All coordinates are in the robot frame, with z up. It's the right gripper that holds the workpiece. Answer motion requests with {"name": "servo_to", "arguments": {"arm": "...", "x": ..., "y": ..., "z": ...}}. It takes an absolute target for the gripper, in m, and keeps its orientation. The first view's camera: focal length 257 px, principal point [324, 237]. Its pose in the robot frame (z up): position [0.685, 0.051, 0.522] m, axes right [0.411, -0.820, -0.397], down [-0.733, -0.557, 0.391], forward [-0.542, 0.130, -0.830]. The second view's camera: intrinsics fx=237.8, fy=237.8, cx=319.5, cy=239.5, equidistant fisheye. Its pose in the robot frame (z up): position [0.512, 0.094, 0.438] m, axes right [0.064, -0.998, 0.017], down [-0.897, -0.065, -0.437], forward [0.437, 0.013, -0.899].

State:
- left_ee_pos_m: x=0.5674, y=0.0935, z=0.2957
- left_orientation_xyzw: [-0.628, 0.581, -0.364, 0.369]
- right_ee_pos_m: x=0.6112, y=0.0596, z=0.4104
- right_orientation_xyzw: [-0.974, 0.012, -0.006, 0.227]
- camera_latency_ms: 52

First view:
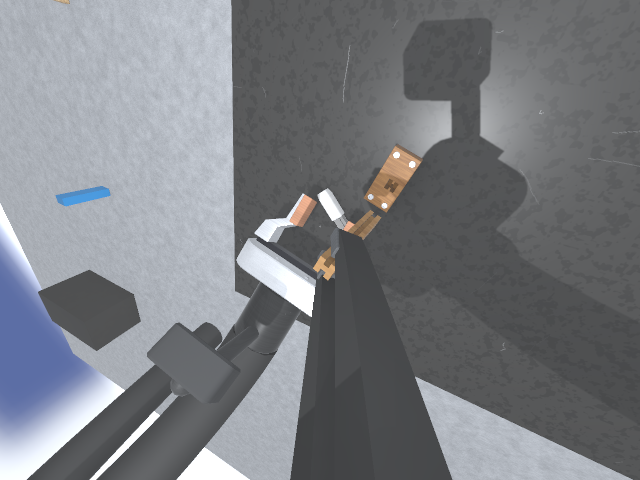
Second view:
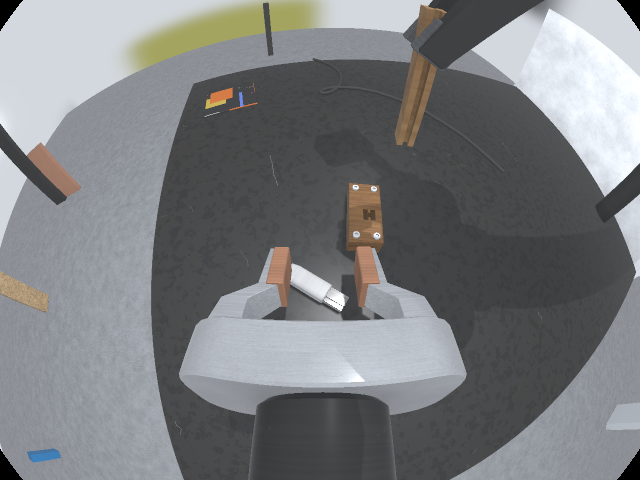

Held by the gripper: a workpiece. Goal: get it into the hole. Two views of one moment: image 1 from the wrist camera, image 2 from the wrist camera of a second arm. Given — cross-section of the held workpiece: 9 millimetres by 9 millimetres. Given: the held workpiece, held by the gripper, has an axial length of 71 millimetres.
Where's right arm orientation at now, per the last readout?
[-0.974, 0.012, -0.006, 0.227]
